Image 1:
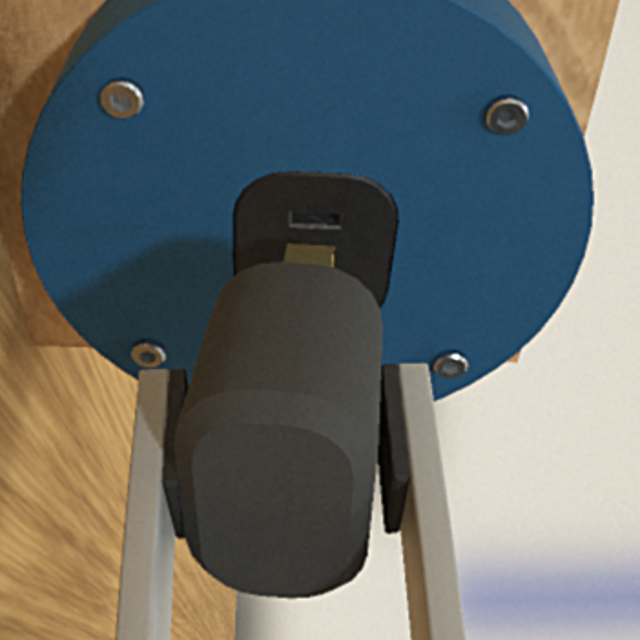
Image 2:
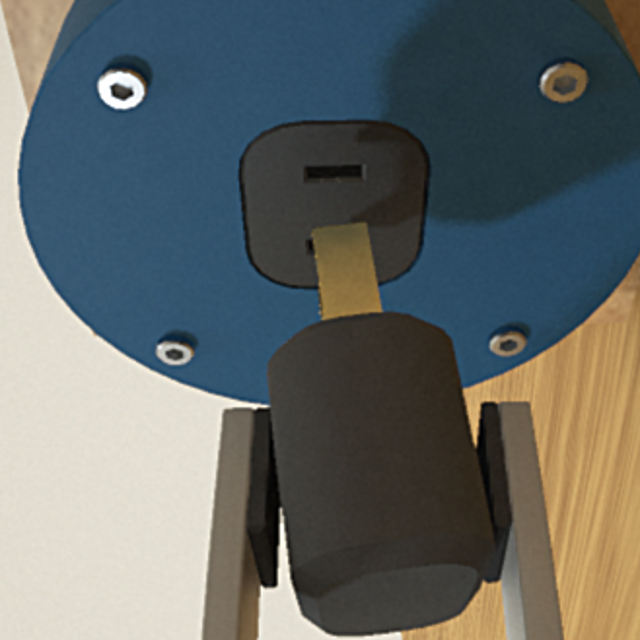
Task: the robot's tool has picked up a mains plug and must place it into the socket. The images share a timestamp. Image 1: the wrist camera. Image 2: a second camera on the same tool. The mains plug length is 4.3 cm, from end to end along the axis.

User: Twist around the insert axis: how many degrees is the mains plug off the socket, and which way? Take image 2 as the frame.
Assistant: 2.5°, counterclockwise
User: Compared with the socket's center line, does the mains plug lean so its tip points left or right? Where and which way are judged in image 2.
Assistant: left
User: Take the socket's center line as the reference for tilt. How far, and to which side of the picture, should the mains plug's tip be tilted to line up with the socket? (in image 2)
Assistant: 5.2° to the right
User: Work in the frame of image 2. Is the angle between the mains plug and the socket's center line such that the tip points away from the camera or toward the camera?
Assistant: toward
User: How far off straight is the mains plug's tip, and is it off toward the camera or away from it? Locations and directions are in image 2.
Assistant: 8.8°, toward the camera
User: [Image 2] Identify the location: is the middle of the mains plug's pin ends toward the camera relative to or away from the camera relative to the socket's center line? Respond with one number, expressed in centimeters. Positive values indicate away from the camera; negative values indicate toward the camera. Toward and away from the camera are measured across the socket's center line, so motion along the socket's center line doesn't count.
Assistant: 0.06
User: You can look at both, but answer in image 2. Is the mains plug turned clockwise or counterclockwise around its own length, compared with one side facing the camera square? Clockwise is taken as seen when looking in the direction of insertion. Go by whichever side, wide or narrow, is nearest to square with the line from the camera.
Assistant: clockwise
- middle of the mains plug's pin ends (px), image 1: [310, 287]
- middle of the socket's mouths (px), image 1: [313, 254]
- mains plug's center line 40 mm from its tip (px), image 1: [276, 495]
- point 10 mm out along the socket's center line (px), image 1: [313, 300]
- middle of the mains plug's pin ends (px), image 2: [340, 258]
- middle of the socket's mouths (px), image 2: [334, 211]
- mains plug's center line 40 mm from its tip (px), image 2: [390, 573]
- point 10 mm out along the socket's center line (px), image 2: [336, 267]
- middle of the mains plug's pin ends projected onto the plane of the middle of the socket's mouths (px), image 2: [338, 214]
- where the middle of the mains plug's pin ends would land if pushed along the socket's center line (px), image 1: [310, 251]
